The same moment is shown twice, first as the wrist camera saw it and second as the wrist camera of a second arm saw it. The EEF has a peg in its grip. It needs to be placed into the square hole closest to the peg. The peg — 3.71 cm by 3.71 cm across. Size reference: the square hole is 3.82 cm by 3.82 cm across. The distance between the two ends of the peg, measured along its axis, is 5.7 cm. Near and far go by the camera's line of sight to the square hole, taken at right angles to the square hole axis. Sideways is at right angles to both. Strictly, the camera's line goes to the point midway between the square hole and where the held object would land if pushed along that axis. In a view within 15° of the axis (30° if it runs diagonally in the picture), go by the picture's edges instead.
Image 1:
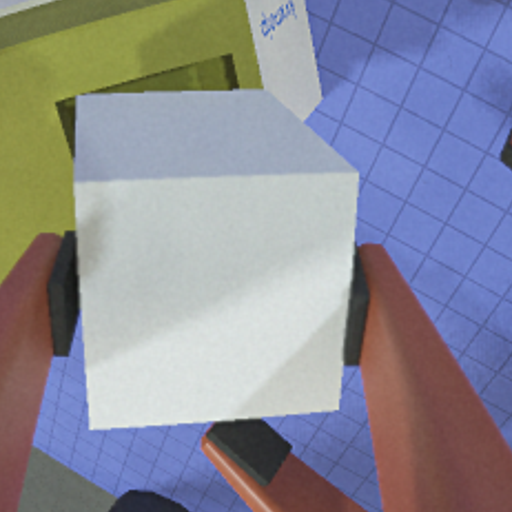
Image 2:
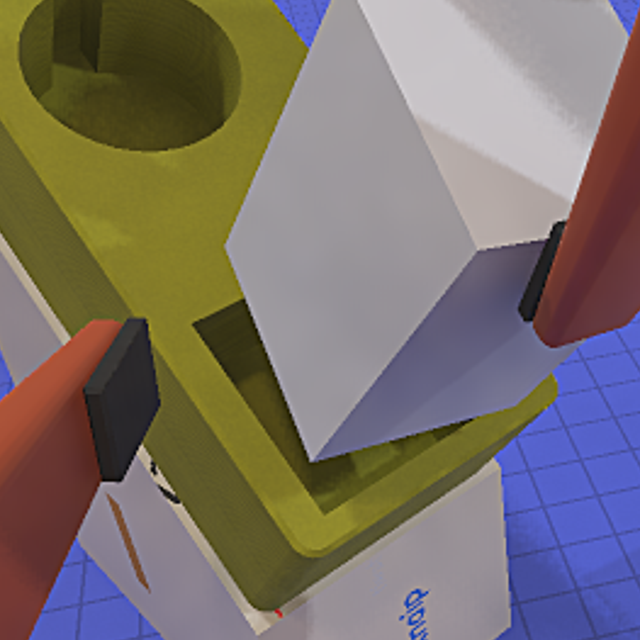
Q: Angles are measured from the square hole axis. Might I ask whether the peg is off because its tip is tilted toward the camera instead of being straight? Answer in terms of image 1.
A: No
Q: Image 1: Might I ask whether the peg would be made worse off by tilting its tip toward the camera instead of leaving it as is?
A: No
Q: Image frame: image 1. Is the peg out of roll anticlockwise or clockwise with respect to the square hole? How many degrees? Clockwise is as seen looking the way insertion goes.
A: clockwise, 14°
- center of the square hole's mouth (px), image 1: (165, 158)
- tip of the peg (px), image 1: (173, 182)
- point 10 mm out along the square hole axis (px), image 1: (171, 176)
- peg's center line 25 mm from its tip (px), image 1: (189, 226)
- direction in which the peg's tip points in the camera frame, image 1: [-0.14, -0.39, 0.91]
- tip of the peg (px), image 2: (374, 328)
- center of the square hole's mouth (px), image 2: (351, 365)
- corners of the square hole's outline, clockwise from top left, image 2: (191, 323), (374, 234), (498, 403), (324, 515)
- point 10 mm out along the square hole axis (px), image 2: (366, 339)
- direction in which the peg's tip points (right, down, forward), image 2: [-0.42, 0.46, 0.78]
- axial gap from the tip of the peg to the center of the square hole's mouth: 13.9 mm
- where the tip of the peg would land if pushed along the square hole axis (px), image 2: (352, 364)
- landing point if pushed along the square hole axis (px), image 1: (164, 157)
